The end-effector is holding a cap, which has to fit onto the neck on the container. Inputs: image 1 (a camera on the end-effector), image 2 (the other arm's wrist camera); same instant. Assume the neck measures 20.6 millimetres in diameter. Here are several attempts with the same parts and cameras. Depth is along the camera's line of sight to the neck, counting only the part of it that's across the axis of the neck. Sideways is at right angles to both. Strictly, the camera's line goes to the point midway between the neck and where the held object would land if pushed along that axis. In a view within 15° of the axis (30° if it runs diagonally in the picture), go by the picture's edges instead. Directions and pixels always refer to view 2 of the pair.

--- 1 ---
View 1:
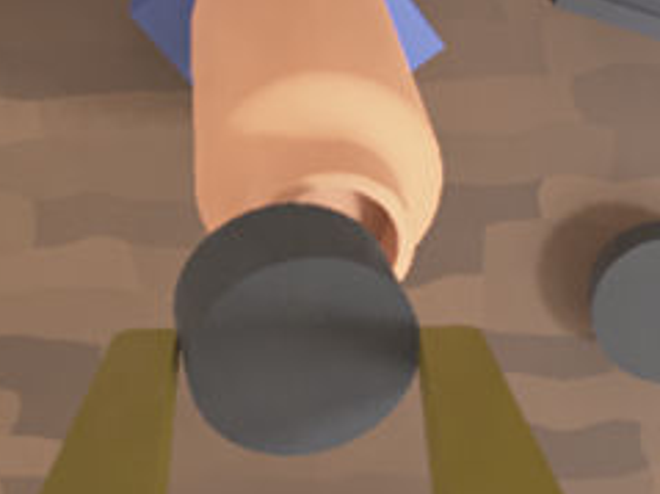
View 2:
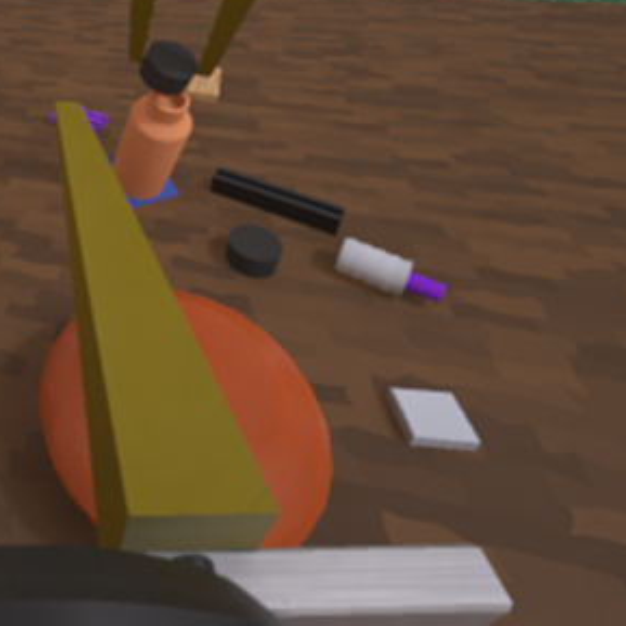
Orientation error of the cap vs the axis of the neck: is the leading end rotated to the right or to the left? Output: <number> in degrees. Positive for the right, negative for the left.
-7.0
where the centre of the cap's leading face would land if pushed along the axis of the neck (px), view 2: [156, 92]
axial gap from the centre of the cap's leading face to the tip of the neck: 12 mm

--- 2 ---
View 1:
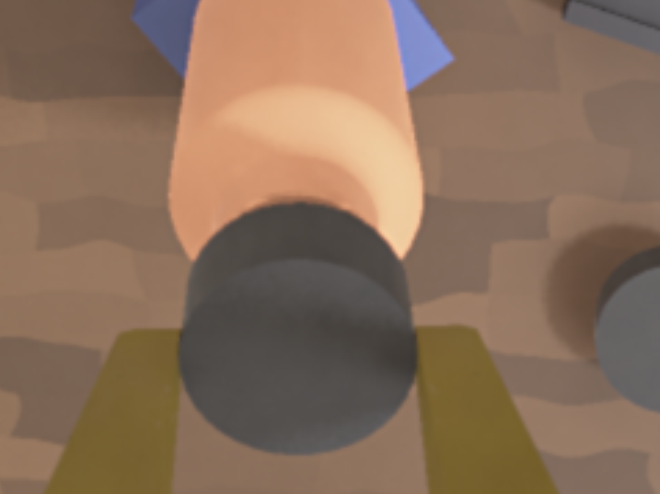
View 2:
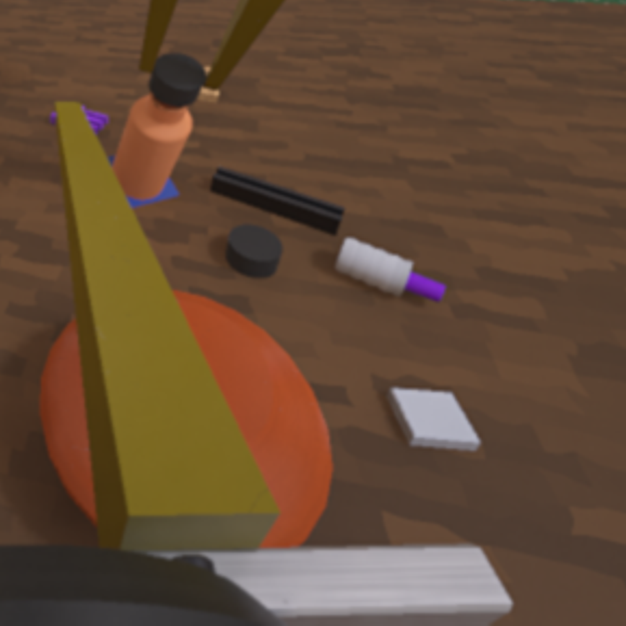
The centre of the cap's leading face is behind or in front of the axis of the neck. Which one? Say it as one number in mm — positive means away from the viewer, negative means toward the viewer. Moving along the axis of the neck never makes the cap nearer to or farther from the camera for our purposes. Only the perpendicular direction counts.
0
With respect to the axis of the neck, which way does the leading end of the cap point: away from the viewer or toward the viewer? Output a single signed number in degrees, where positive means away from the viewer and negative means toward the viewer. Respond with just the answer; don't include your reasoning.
0.0
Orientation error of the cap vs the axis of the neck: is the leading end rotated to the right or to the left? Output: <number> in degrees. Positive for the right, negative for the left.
0.0
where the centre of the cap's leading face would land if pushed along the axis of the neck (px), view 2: [169, 97]
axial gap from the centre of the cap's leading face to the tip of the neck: 7 mm

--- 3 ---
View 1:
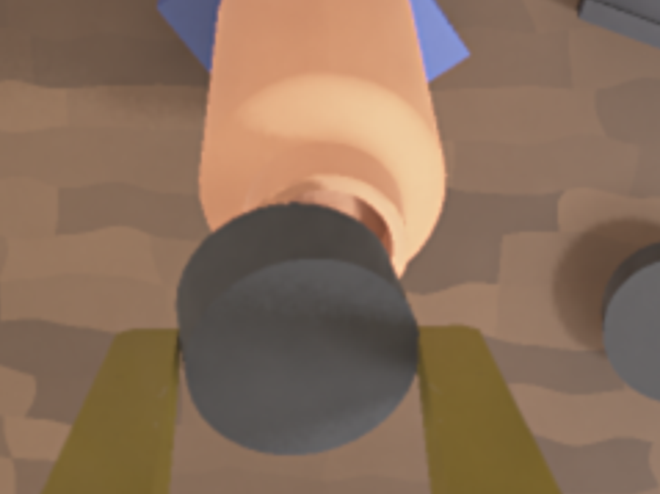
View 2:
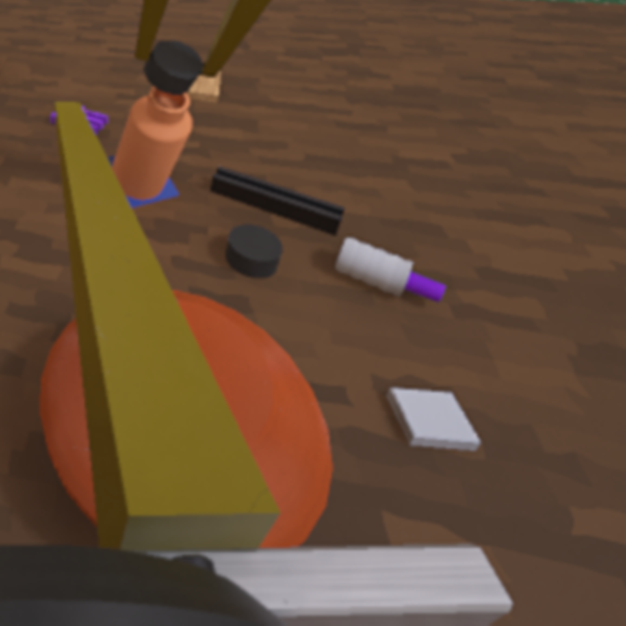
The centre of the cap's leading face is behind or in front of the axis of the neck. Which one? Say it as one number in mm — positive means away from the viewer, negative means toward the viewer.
+1
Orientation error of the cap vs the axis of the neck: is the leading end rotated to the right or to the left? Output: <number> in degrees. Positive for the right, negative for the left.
-8.3
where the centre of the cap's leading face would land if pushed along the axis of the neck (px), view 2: [160, 93]
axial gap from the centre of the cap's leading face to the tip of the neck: 13 mm

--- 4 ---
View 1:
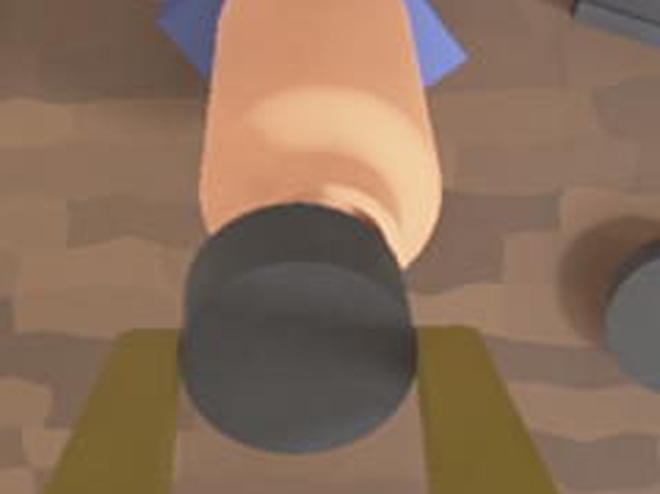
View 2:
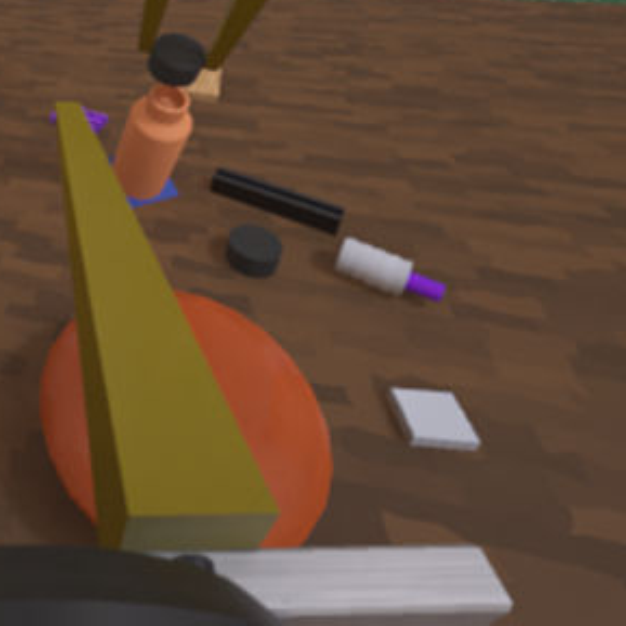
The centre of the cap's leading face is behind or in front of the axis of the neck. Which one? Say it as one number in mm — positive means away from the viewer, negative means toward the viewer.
+4
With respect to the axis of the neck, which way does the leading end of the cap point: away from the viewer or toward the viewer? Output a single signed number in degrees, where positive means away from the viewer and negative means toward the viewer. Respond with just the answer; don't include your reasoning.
+0.9
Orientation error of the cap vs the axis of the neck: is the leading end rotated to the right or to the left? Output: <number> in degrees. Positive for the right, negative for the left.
-1.9
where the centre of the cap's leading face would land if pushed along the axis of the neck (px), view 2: [163, 90]
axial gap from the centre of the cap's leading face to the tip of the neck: 15 mm

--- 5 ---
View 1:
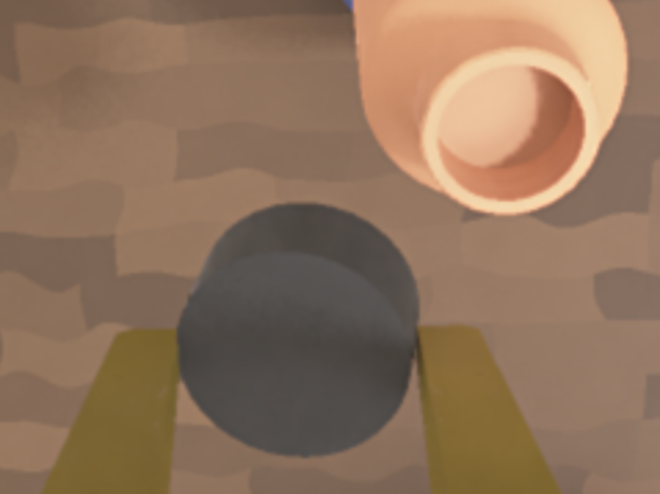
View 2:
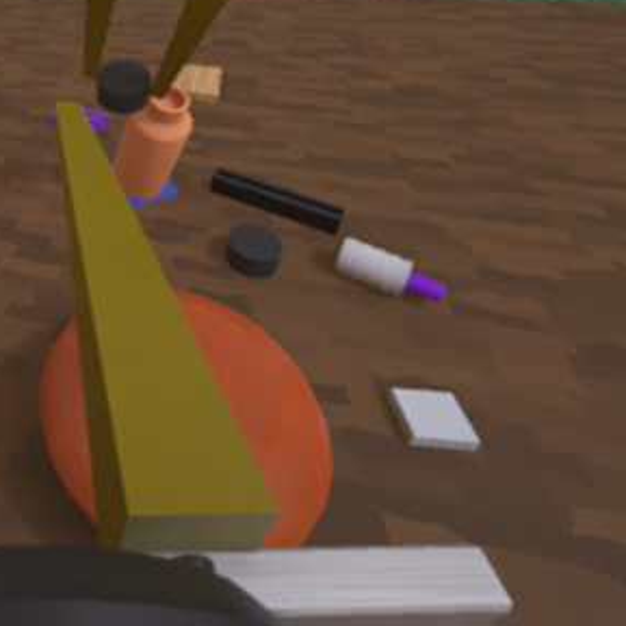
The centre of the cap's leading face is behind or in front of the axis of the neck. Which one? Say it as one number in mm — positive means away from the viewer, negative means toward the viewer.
-18
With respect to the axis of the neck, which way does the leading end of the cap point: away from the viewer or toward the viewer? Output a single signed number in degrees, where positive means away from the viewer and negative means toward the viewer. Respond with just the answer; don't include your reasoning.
-2.0
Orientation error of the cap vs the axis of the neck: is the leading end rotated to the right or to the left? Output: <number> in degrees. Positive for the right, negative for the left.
+8.2
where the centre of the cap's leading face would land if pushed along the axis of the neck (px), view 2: [118, 107]
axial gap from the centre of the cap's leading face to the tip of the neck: 8 mm

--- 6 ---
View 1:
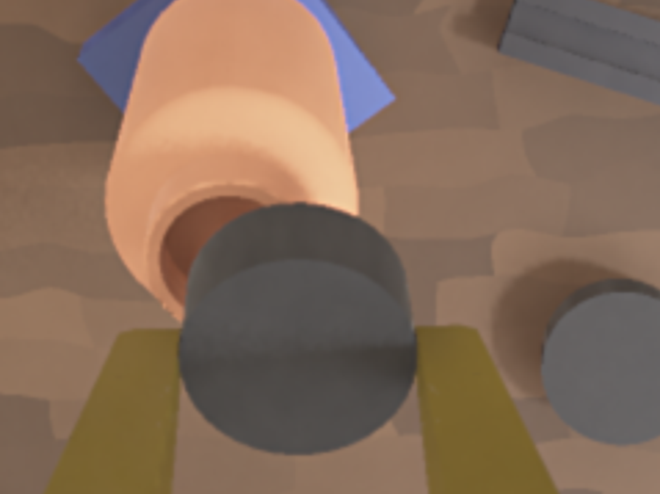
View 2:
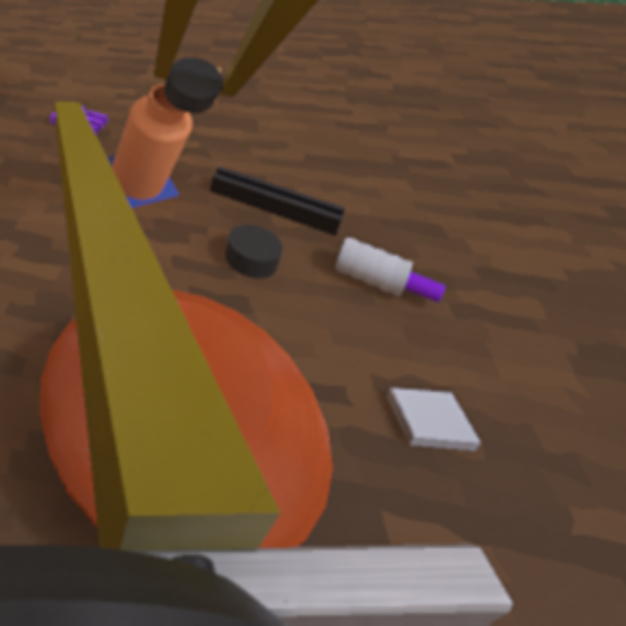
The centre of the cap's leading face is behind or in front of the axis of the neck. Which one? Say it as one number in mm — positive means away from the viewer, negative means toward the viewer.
0
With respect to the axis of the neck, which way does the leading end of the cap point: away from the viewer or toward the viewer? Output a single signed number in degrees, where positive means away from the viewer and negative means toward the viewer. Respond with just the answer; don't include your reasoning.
+6.2
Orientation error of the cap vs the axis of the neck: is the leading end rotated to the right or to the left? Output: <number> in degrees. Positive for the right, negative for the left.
+0.3
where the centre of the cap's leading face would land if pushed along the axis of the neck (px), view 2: [184, 103]
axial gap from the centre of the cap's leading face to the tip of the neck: 8 mm
